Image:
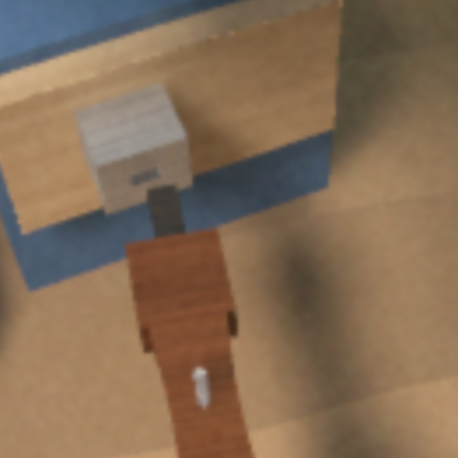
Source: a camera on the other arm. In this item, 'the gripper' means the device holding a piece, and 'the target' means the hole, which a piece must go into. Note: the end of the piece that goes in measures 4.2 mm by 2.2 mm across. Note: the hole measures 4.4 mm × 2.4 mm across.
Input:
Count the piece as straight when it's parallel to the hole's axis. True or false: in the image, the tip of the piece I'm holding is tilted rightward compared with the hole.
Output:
True
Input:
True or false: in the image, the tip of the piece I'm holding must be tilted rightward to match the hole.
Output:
False
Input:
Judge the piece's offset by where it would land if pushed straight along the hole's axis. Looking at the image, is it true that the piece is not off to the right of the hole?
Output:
No
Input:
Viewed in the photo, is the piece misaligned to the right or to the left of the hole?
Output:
Right
